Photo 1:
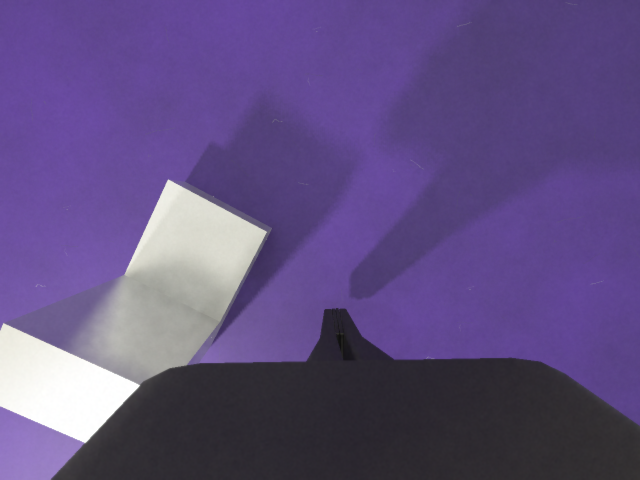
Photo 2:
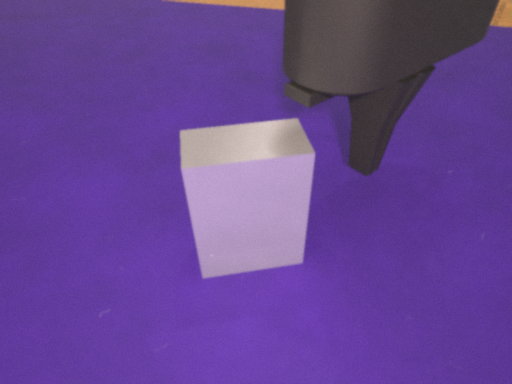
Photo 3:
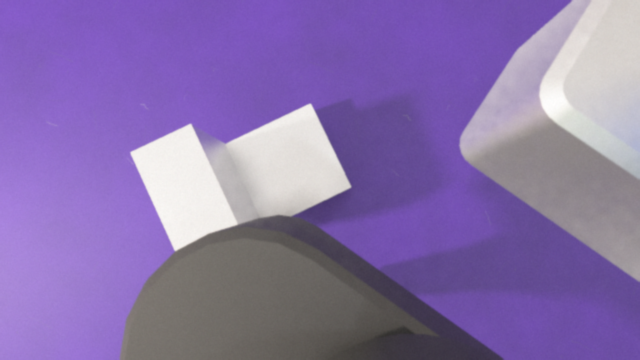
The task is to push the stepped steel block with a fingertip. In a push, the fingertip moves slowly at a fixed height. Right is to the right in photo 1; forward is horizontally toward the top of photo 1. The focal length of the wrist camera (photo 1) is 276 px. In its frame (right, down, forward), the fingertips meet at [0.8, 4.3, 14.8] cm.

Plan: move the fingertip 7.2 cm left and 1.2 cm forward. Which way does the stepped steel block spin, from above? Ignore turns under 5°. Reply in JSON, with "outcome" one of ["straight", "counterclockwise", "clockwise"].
{"outcome": "straight"}
